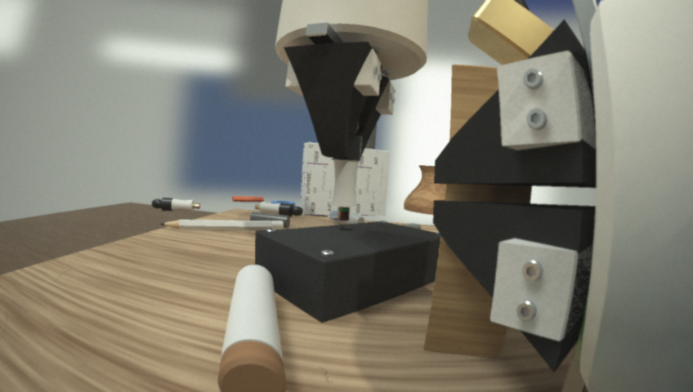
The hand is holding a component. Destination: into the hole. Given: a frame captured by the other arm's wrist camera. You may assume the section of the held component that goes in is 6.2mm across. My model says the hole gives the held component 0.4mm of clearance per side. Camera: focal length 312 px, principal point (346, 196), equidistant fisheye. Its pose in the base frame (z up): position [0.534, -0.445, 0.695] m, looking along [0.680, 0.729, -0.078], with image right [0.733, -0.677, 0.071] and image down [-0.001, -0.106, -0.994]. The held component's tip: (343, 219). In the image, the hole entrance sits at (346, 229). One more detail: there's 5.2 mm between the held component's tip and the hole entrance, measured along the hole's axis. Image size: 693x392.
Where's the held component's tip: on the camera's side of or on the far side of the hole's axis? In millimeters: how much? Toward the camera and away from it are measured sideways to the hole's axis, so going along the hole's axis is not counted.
Unclear from this view: somewhere between 9.0 mm to the camera's side and 3.0 mm to the far side. A closer look or another angle would help.

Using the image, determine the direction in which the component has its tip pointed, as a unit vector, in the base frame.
[0.05, 0.03, -1.00]

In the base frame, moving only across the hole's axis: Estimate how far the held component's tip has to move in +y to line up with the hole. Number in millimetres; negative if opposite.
-1.3

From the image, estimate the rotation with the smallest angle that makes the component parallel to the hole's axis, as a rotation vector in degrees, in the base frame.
[-2, 3, 0]

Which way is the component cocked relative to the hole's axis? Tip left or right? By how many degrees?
Right, 1°
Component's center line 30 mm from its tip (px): (346, 162)
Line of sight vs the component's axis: 78°
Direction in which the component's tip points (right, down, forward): [-0.05, 0.99, 0.14]
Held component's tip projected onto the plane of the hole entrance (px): (342, 229)
